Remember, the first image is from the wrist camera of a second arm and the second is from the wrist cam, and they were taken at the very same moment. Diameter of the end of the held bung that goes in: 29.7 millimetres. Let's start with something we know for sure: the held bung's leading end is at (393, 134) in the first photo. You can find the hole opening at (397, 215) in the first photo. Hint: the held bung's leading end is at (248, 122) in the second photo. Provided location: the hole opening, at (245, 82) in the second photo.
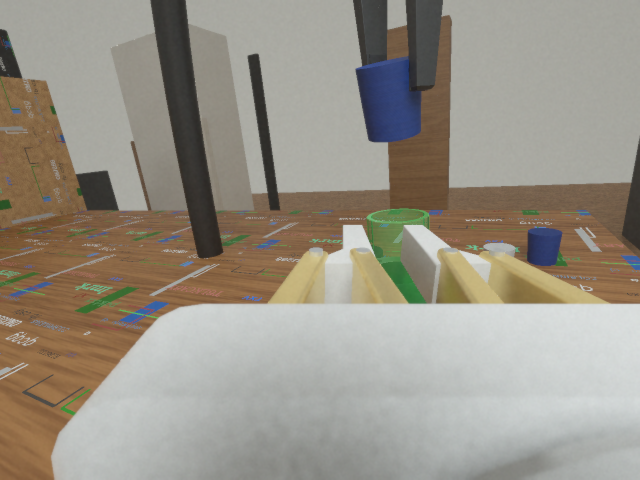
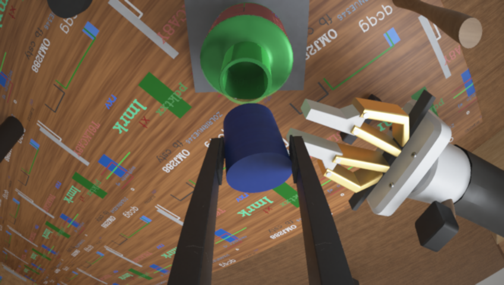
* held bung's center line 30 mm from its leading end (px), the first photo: (388, 72)
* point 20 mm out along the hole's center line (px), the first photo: (396, 180)
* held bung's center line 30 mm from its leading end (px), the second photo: (258, 166)
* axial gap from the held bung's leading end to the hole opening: 44.8 mm
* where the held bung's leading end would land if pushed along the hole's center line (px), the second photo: (249, 85)
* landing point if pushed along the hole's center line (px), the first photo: (396, 216)
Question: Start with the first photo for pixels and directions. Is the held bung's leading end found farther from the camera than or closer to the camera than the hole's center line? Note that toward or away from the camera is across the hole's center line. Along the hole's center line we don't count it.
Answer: closer
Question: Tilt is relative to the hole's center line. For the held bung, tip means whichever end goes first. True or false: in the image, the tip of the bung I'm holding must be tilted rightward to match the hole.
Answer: False
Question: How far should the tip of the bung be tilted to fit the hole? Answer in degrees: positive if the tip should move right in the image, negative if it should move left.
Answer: -3.3°
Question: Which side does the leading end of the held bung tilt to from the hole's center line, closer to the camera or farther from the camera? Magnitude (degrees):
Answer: farther, 13.3°
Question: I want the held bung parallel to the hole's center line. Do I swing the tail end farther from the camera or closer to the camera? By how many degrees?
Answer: farther, 13.3°
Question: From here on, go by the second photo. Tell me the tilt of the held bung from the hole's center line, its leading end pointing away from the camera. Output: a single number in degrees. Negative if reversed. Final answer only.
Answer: -9.8
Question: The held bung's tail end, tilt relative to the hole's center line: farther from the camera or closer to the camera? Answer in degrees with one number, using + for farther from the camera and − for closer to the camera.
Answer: 9.8
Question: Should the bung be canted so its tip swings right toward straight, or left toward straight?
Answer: Right
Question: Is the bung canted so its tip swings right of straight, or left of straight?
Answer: Left
